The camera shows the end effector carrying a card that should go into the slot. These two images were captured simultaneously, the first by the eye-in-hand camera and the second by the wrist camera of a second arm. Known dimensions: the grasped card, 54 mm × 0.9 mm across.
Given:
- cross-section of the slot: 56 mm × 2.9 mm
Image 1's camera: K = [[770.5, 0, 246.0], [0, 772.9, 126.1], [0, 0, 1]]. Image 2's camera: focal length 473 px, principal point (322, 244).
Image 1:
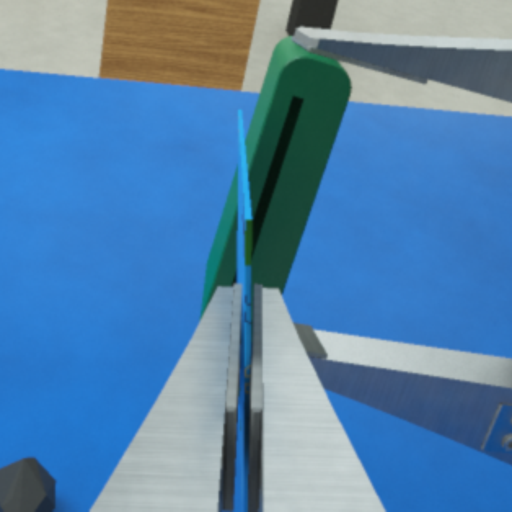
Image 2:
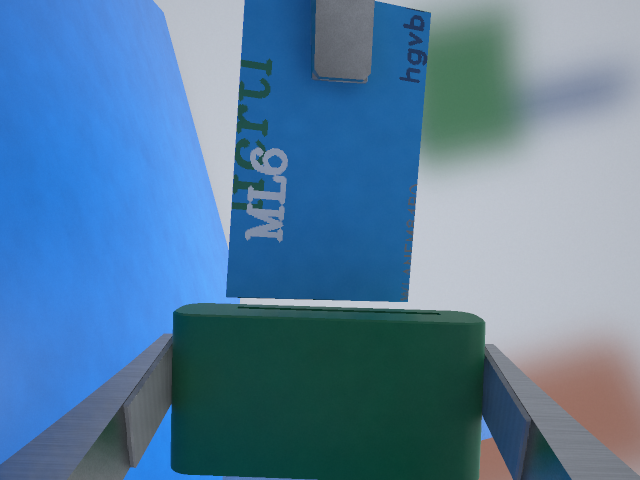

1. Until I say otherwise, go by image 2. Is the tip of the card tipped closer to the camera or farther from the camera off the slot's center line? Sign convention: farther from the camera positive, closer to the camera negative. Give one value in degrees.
0

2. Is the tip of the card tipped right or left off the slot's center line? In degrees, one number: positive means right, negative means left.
-2

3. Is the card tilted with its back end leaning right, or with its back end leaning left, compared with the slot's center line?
Right

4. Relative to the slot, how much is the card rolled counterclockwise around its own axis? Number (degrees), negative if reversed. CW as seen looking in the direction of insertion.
17

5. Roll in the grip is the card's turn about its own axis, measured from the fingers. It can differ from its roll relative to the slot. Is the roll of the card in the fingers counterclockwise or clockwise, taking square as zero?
Counterclockwise

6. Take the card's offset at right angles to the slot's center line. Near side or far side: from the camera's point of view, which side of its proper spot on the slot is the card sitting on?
Far side

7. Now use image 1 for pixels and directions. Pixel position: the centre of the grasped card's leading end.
(239, 216)

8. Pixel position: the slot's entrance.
(264, 201)

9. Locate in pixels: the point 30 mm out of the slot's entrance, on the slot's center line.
(267, 247)

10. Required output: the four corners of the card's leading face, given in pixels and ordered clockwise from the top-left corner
(237, 115), (241, 115), (240, 311), (237, 311)

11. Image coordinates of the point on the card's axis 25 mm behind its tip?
(240, 251)

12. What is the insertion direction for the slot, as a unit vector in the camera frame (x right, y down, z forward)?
[0.00, -0.23, 0.97]

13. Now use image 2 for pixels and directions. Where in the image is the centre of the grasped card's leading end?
(321, 299)

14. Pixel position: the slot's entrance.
(338, 310)

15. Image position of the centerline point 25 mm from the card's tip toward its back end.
(327, 212)

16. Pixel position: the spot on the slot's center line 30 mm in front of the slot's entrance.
(341, 201)

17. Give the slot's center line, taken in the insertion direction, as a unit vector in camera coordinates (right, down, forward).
[-0.03, 1.00, 0.03]

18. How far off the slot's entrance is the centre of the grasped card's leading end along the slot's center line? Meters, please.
0.002 m

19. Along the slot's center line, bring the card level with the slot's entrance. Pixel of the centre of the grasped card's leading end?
(321, 307)

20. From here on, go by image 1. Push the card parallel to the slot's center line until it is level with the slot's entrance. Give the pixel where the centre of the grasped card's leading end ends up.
(239, 213)

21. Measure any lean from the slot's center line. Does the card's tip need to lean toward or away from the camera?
It needs to lean toward the camera.

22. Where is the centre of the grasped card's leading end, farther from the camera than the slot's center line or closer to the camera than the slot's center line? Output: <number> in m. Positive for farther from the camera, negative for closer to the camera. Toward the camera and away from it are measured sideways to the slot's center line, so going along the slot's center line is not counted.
0.003

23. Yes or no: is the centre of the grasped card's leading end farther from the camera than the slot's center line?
Yes

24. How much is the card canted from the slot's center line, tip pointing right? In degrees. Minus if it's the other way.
-1

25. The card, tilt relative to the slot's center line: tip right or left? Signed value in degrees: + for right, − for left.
-1
